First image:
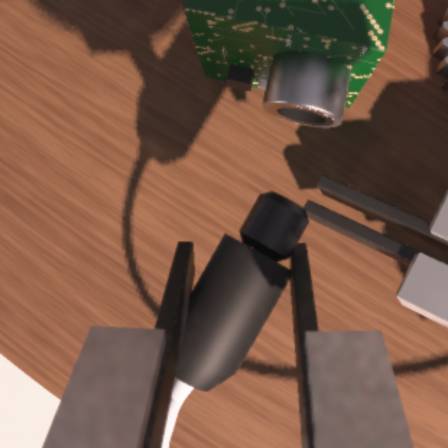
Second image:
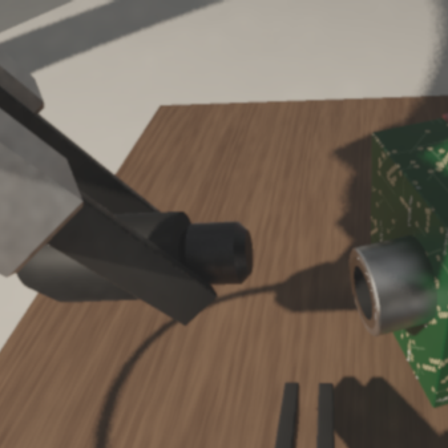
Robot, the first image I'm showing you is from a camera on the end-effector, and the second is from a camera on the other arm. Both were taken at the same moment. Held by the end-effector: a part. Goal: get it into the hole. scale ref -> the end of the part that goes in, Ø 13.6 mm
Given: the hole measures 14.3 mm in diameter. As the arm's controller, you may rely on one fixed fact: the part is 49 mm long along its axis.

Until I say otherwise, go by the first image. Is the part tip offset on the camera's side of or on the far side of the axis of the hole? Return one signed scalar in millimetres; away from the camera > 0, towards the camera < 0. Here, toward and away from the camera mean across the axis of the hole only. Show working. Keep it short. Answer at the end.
The first image: tip at (288, 200), hole at (301, 115)
The second image: tip at (249, 252), hole at (362, 293)
Let g be the gap along the axis, d the offset away from the first image's camera, and s the offset to the right in the first image
s ≈ 1.4 mm
In the first image it looks 20.3 mm out along the axis: 0.97 g + 0.24 d = 20.3
In the second image it looks -14.5 mm across the axis (down is positive): 0.72 d + 0.69 s = -14.5
Solving: g = 26.2 mm, d = -21.5 mm
=> -21.5

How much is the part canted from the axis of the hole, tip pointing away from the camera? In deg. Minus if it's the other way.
1
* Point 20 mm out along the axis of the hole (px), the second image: (287, 312)
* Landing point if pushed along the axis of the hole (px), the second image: (363, 226)
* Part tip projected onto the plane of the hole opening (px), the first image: (310, 96)

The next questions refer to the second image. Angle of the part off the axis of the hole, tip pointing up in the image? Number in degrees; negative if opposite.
-11

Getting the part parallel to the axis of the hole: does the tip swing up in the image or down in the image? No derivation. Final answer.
Up

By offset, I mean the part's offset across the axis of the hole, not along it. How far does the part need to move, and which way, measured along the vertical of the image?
15.5 mm toward the bottom

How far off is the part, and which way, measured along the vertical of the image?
15.5 mm toward the top

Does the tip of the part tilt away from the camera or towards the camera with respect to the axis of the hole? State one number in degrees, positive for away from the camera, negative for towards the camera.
-12

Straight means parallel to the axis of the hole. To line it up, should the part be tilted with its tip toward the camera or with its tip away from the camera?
Tilt it 12° with its tip away from the camera.
